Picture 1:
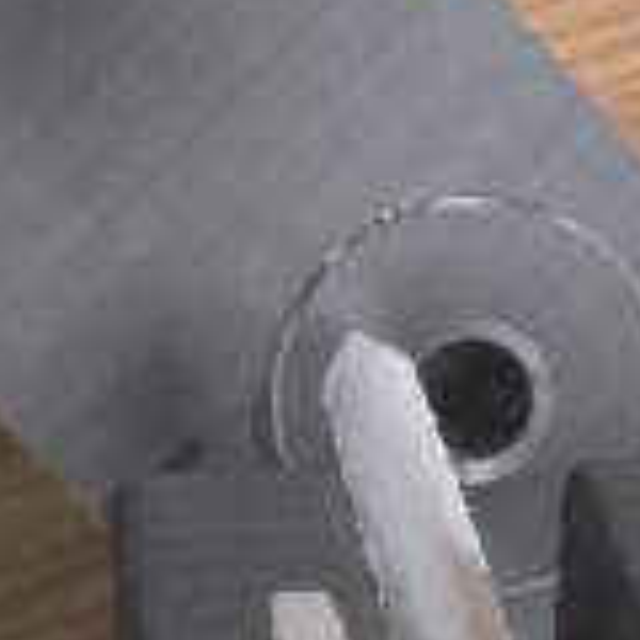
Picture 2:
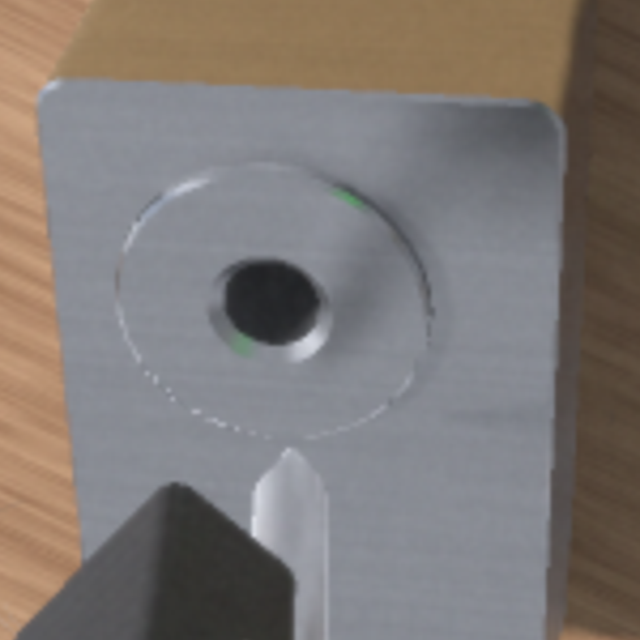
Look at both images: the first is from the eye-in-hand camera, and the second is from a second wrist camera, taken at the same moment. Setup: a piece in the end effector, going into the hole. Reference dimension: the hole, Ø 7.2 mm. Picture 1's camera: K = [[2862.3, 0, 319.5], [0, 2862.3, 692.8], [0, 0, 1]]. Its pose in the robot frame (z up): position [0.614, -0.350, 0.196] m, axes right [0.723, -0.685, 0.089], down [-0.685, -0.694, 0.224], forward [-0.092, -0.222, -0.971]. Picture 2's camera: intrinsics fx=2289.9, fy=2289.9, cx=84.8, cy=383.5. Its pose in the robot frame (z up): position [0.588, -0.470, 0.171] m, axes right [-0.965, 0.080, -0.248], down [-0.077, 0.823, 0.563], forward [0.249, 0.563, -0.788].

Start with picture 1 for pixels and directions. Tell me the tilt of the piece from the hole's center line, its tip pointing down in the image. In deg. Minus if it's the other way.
-15
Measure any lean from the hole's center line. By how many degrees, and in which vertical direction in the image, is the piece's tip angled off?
15° up
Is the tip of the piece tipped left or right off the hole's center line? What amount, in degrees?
left, 1 degree
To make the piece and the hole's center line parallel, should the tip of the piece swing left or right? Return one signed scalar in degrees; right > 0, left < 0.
1
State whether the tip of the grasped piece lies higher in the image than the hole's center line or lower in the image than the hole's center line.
higher
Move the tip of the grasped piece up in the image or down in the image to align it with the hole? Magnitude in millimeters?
down, 4.3 mm
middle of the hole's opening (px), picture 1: (474, 402)
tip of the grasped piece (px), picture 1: (353, 337)
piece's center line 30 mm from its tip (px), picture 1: (430, 576)
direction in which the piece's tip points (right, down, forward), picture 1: [-0.11, -0.47, 0.88]
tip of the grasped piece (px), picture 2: (292, 452)
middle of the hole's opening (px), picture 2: (268, 311)
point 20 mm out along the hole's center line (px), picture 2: (211, 477)
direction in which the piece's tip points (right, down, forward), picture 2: [0.10, -0.39, 0.92]
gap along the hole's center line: 5.6 mm
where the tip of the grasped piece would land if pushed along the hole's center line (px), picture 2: (306, 408)
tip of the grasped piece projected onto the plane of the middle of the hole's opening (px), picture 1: (343, 327)
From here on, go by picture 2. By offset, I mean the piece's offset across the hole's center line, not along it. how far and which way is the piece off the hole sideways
4.7 mm right
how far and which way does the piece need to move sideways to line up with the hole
4.7 mm left
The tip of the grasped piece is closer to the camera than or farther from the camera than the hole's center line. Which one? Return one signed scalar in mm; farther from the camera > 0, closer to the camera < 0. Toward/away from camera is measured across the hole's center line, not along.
7.2
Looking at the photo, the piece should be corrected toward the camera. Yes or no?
Yes
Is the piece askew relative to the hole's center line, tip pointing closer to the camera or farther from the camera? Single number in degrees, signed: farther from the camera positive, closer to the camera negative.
14
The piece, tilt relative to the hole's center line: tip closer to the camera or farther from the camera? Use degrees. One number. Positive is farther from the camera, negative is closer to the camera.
14
